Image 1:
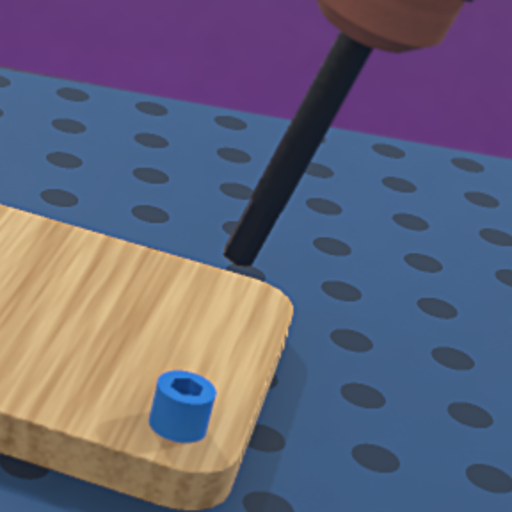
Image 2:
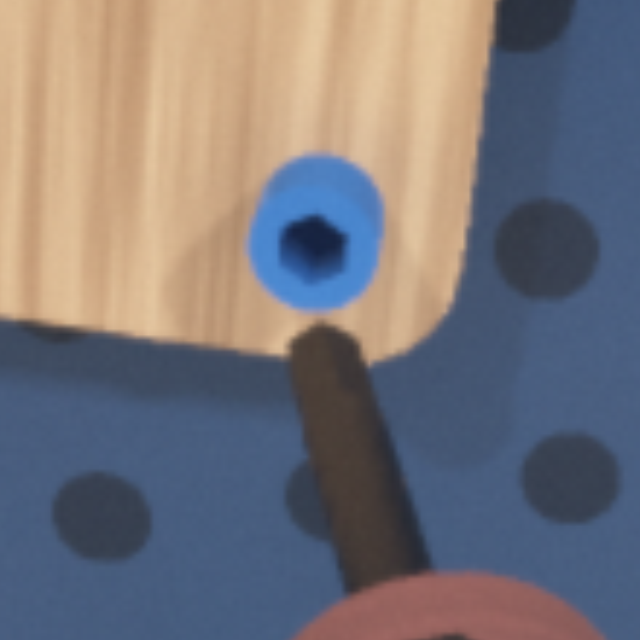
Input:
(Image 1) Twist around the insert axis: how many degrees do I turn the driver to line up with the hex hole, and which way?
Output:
9°, clockwise
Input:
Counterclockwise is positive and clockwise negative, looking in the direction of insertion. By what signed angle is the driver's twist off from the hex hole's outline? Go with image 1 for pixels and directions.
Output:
+9°
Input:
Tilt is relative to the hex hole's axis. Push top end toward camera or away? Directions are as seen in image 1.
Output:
away
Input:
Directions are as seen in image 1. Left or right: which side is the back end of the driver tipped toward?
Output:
Right
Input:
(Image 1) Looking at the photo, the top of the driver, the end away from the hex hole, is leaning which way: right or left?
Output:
right
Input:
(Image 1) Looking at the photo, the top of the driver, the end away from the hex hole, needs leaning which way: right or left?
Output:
left
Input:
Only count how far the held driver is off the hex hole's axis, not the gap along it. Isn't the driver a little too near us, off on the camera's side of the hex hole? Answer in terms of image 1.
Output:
No
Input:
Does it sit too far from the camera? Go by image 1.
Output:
Yes.
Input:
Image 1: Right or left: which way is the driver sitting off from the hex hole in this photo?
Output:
right
